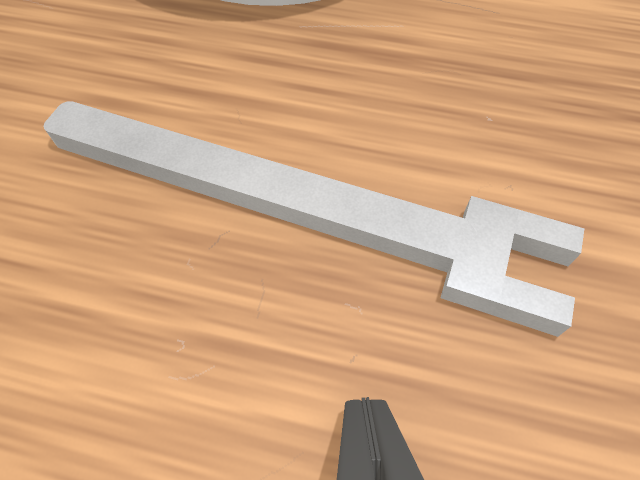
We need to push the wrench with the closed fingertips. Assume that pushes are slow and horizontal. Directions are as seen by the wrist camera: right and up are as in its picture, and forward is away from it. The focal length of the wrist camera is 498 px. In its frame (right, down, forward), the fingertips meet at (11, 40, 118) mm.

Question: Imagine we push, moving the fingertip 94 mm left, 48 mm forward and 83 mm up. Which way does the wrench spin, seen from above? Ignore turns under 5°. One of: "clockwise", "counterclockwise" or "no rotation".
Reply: clockwise

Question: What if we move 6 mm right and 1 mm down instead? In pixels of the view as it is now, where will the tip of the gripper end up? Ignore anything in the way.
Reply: (391, 414)

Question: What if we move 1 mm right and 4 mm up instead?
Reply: (369, 392)
